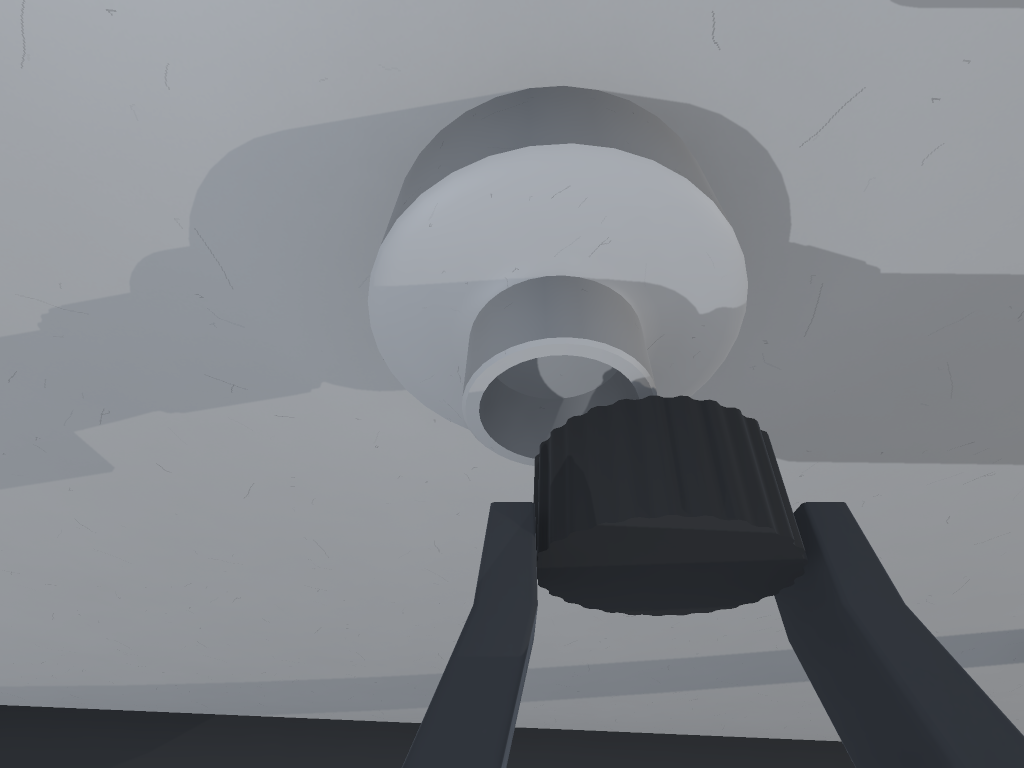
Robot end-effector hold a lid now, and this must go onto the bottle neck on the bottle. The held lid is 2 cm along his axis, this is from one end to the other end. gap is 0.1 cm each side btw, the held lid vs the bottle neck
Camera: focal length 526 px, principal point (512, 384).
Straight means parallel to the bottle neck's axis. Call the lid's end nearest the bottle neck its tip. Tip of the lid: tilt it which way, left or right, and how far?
3° to the left
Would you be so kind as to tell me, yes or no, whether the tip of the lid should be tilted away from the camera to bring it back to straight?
Yes
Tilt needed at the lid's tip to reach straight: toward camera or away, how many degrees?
Away, 3°
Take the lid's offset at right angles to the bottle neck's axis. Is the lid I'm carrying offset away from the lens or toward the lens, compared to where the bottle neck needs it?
It's offset away from the lens.
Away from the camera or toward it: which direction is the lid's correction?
Toward the camera.
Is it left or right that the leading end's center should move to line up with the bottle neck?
Left
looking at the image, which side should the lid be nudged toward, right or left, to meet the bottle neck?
left
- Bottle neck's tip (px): (558, 413)
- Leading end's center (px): (648, 467)
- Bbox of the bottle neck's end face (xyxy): [465, 344, 653, 467]
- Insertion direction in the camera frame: [0.02, -0.72, 0.70]
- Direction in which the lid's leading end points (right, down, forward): [0.05, -0.76, 0.64]
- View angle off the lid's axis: 59°
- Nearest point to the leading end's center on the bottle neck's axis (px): (559, 432)
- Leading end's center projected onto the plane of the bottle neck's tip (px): (644, 448)
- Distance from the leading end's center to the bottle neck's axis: 19.3 mm
